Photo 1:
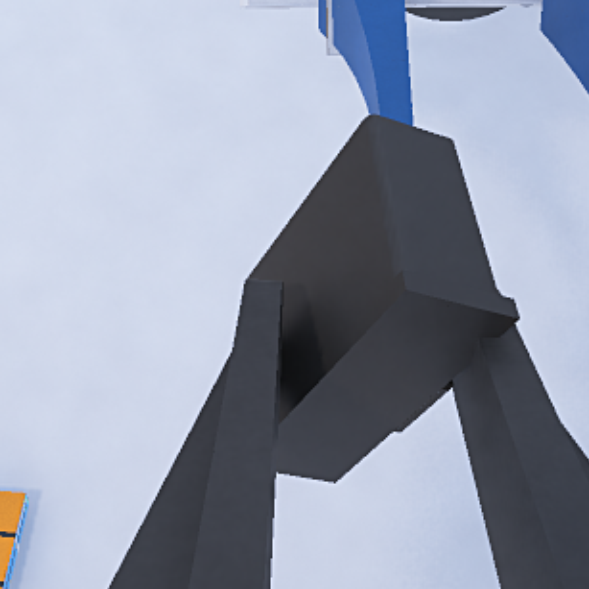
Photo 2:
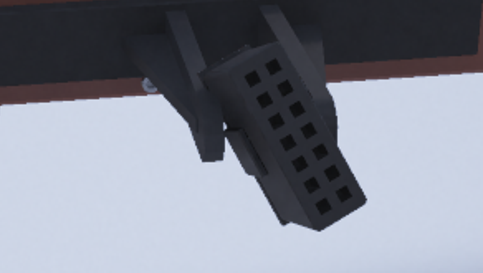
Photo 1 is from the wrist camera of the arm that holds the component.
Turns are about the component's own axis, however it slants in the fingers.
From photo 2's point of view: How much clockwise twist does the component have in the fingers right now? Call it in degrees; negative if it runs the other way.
-26
